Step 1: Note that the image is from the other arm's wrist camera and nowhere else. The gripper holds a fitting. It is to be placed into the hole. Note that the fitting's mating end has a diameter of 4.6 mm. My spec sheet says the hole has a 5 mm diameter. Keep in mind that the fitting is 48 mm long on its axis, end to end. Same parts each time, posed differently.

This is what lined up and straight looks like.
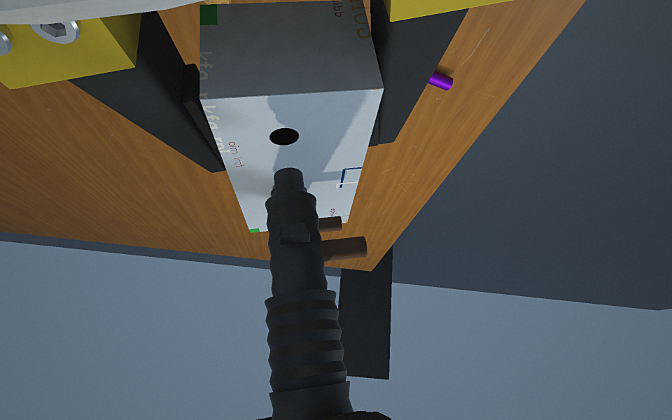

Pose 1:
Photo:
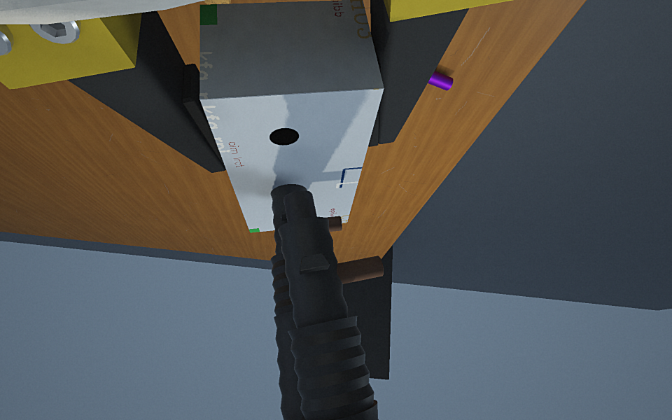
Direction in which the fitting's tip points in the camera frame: [-0.21, -0.93, 0.29]

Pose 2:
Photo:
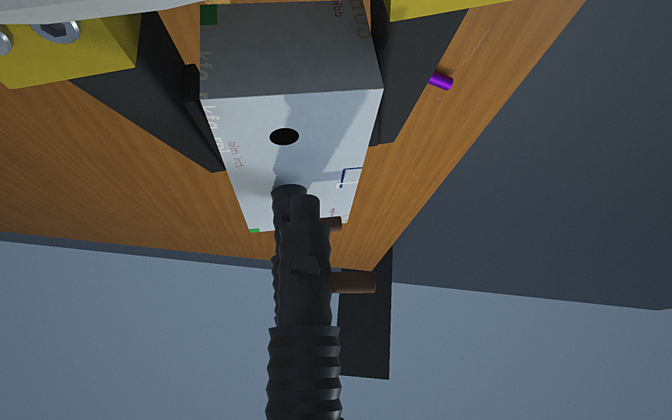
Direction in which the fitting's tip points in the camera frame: [-0.02, -0.93, 0.37]

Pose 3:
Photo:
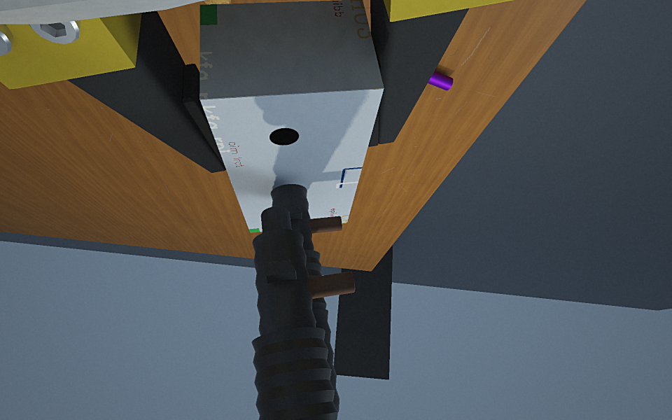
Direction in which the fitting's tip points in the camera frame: [-0.17, -0.86, 0.48]

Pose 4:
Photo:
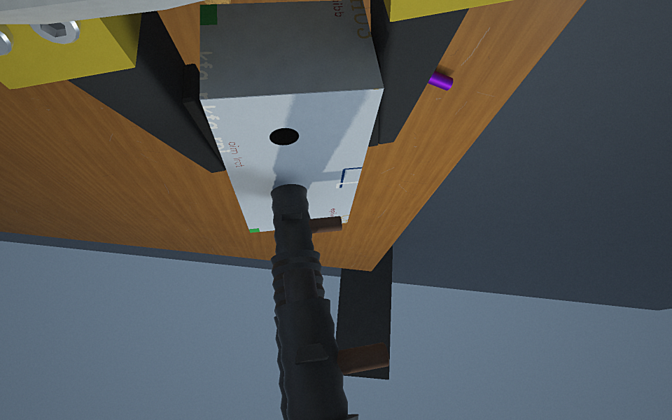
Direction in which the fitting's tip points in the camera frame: [-0.17, -0.90, 0.41]

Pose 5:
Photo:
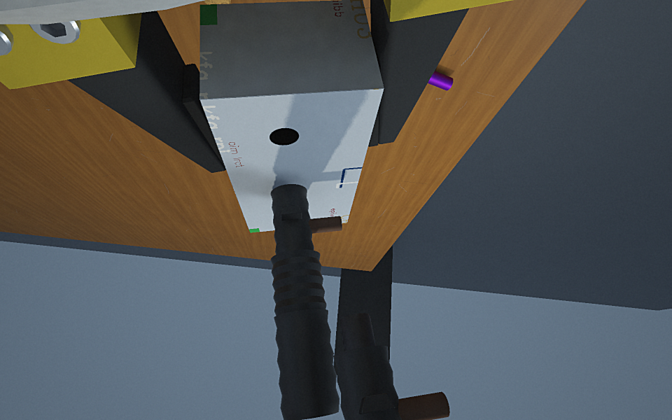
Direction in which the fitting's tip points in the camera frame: [-0.15, -0.87, 0.48]

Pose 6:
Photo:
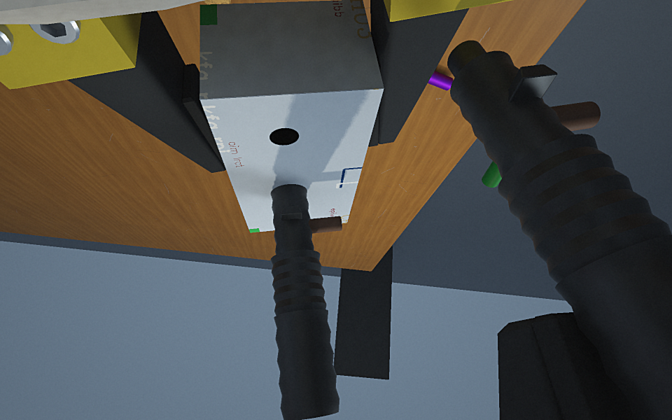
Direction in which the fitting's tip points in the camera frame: [-0.25, -0.82, 0.52]

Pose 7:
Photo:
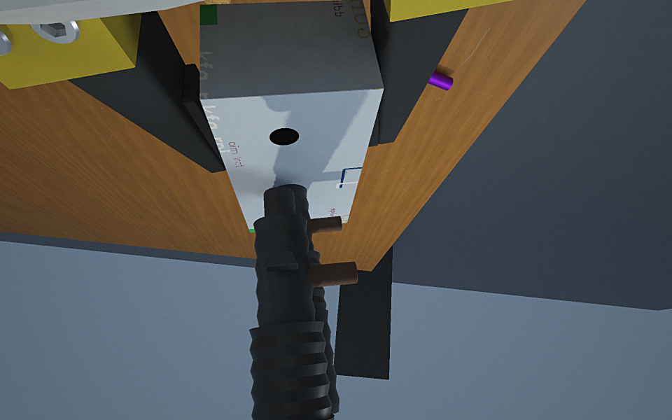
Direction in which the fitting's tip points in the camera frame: [-0.11, -0.93, 0.35]
